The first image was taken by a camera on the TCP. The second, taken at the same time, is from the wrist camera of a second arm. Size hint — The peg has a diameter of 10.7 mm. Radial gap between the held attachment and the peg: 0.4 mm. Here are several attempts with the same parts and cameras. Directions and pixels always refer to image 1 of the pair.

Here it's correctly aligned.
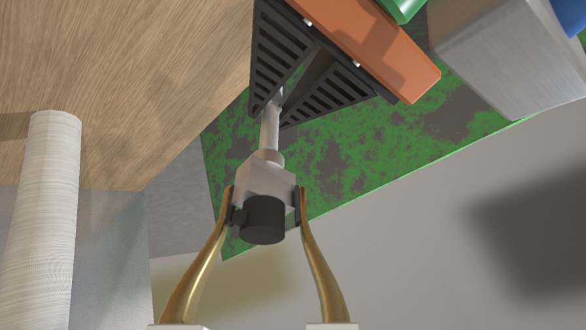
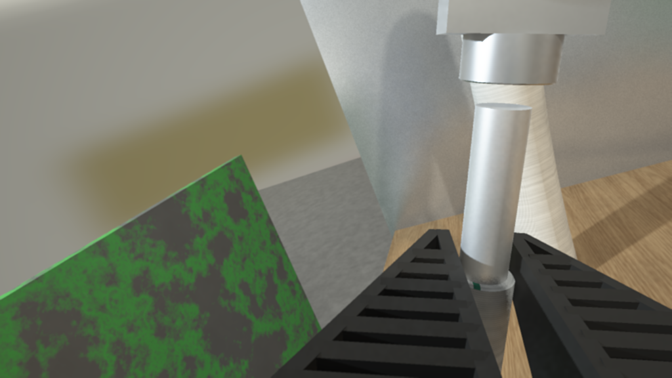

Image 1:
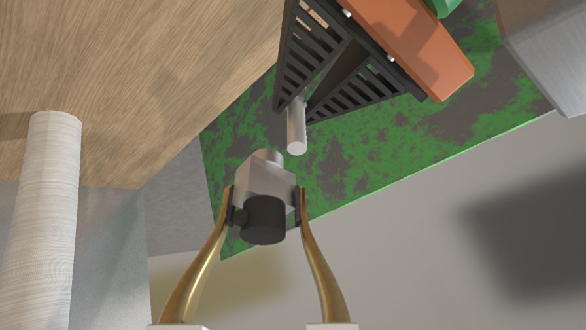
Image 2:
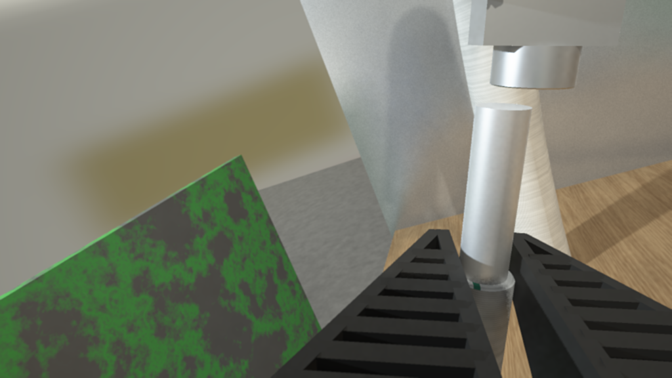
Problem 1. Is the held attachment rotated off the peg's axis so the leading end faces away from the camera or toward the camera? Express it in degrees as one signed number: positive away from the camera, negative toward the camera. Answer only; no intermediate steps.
0
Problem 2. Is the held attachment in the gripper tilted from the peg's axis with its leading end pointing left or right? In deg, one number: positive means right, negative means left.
-1
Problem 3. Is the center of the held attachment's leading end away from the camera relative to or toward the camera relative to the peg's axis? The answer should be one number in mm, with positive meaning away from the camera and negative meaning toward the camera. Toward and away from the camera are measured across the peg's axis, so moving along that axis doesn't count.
+6

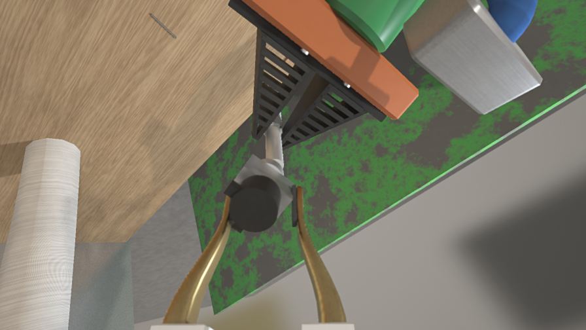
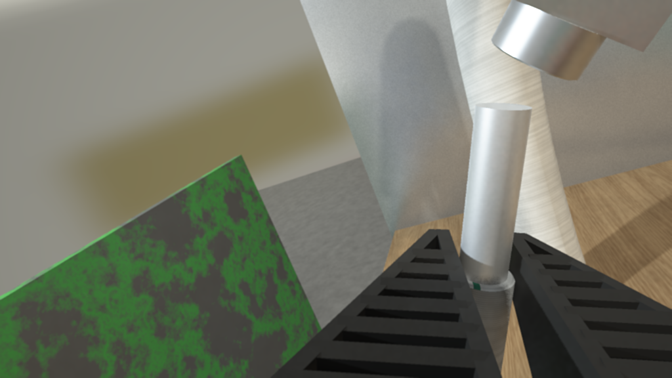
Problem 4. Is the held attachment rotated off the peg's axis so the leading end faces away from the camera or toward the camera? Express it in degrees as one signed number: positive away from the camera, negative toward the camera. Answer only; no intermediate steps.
+23
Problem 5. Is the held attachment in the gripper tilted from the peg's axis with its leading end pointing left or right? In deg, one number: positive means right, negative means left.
+8
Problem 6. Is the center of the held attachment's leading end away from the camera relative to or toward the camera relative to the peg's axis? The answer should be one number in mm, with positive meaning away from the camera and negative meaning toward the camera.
-2
